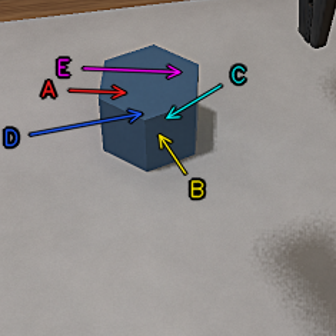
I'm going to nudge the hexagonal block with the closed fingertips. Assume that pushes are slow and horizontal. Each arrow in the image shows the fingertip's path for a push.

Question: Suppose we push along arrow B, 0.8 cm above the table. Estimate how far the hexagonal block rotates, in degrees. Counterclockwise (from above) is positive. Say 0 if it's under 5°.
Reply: 0
